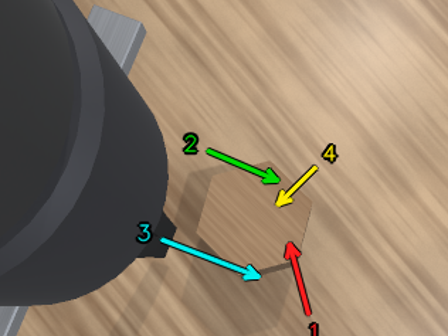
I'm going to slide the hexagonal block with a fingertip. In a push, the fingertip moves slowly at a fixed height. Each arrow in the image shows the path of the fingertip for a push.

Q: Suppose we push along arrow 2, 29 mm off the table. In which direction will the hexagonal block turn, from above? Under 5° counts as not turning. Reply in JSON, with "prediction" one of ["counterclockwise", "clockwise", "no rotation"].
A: {"prediction": "clockwise"}
